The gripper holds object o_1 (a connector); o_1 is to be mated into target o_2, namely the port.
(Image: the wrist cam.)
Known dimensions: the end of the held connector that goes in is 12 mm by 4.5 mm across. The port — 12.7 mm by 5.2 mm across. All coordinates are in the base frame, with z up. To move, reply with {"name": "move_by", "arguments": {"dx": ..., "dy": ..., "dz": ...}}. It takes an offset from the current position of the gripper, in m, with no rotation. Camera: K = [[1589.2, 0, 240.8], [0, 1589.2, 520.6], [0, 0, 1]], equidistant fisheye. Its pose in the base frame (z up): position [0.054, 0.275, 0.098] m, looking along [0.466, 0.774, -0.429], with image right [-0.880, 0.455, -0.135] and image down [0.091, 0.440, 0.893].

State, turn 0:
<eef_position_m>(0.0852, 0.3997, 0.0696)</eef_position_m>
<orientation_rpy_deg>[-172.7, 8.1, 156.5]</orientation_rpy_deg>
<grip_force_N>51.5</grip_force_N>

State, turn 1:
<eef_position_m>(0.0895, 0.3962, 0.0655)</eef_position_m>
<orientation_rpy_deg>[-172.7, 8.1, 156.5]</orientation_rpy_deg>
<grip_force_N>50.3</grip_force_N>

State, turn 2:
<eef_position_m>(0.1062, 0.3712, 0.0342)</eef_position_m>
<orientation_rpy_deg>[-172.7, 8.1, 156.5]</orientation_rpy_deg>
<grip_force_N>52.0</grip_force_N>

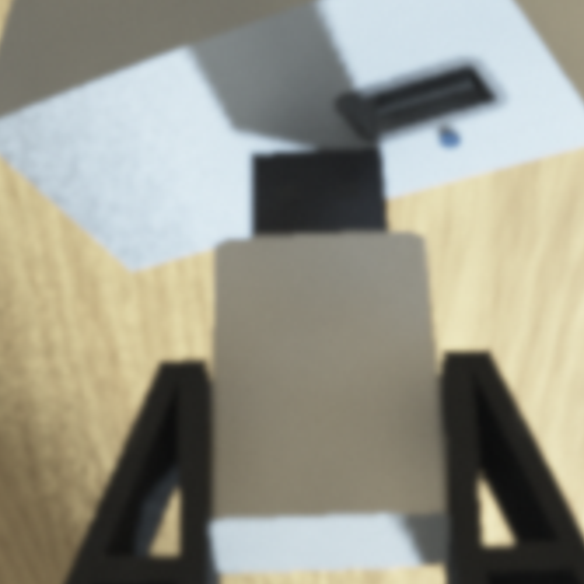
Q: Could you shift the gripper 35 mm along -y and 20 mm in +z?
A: {"name": "move_by", "arguments": {"dx": 0.0000, "dy": -0.0350, "dz": 0.0200}}

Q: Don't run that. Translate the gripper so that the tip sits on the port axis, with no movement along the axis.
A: {"name": "move_by", "arguments": {"dx": -0.0117, "dy": -0.0042, "dz": 0.0000}}

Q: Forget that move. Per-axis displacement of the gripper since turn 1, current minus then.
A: (0.0167, -0.0250, -0.0313)
